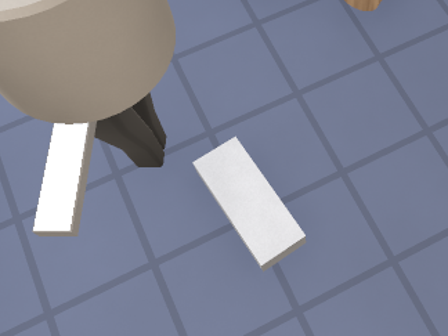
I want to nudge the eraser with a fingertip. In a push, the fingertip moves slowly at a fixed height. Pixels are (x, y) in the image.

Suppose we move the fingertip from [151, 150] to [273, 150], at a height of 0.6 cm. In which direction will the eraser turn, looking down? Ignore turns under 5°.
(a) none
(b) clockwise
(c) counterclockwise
b
